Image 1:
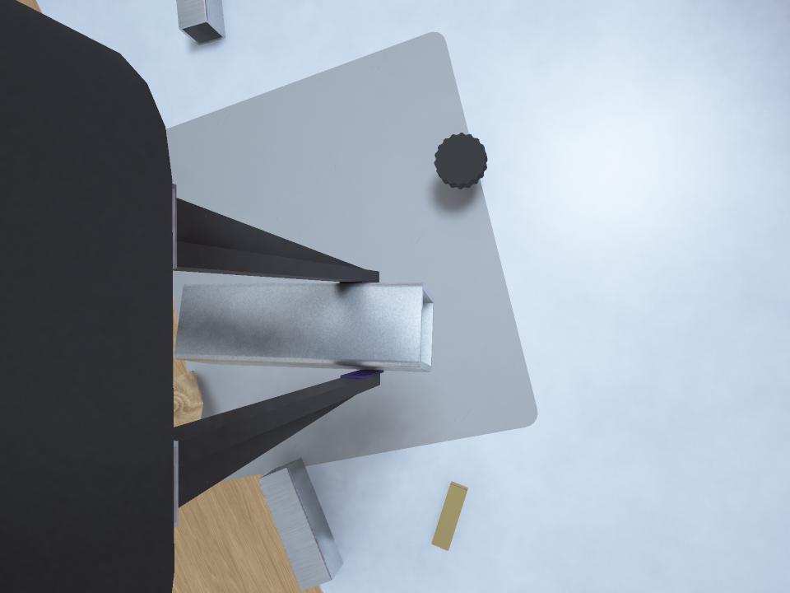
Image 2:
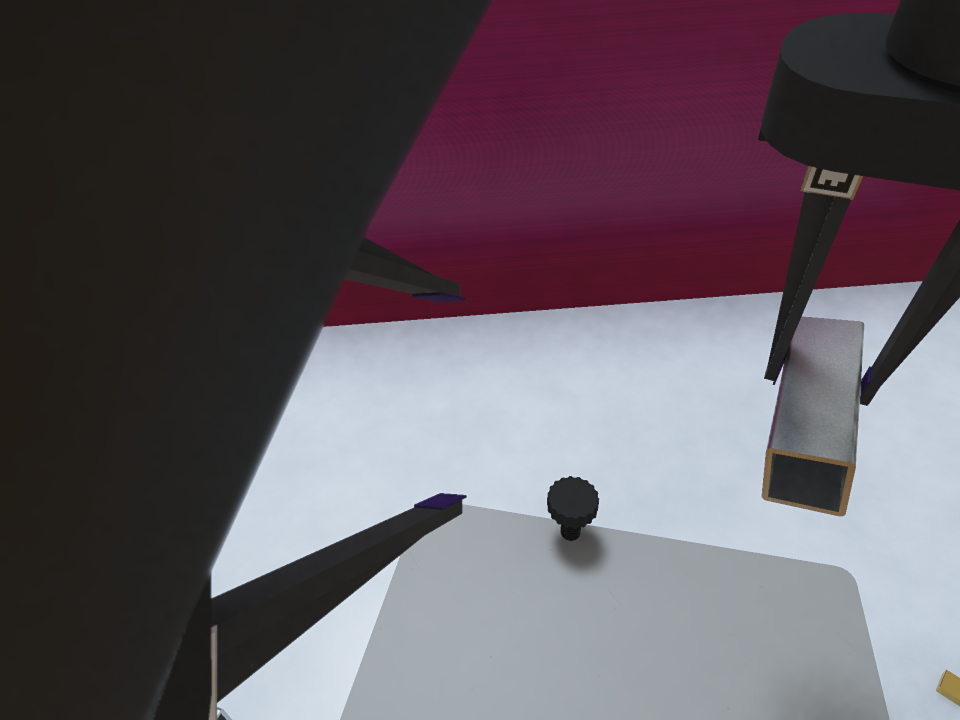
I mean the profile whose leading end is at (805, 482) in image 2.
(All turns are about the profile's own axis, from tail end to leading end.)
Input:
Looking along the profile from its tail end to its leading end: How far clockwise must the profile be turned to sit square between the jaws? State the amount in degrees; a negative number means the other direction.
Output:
-11
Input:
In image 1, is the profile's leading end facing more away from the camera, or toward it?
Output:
Away
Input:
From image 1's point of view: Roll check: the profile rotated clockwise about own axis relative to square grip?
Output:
Yes
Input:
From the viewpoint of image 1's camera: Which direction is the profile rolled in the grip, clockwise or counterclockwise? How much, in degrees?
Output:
Clockwise, 11°
